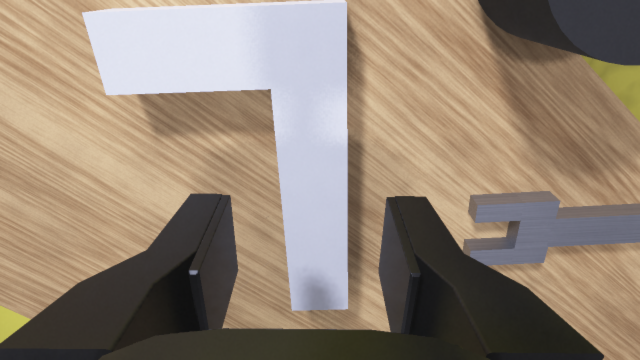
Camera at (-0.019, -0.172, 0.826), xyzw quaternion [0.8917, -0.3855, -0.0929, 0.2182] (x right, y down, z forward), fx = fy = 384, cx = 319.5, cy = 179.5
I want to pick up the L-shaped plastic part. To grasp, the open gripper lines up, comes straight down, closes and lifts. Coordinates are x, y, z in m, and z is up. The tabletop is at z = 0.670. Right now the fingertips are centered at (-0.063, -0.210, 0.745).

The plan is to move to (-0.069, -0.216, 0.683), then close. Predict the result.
It's held firmly, and lifts cleanly.

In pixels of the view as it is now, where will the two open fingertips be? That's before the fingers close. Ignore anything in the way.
(265, 161) and (357, 163)

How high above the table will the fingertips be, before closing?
0.013 m
